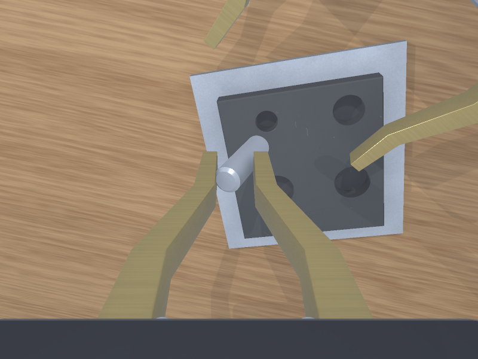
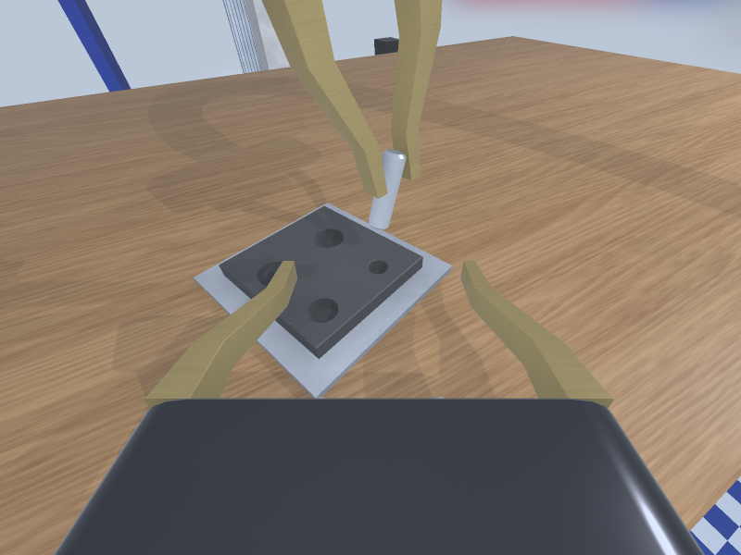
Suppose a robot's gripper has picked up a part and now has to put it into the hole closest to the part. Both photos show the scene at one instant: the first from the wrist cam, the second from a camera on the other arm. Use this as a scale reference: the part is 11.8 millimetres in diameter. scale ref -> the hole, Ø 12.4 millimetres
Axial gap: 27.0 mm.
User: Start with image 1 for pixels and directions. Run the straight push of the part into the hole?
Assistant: No. Tilt the part's back end 17.8 deg right, pivoting on its tip. Move the part 3.5 mm right and 3.3 mm closer to the camera. Then guide it straight in.
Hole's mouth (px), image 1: x=266, y=121
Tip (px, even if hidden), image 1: x=258, y=145
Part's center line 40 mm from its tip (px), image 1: x=226, y=180
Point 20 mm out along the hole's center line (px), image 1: x=266, y=134
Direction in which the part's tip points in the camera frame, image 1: [0.39, -0.42, 0.82]
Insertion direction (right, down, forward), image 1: [0.09, -0.45, 0.89]
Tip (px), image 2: x=378, y=226
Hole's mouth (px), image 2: x=377, y=266
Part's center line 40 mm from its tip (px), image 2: x=395, y=153
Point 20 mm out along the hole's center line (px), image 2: x=376, y=241
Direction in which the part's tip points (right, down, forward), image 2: [-0.22, 0.81, 0.54]
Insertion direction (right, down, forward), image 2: [0.03, 0.71, 0.71]
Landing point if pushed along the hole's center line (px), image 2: x=379, y=261
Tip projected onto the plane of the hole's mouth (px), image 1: x=260, y=126
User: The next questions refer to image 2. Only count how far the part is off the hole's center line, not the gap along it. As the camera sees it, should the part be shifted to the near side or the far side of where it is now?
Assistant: the near side
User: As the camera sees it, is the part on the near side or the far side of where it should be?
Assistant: the far side
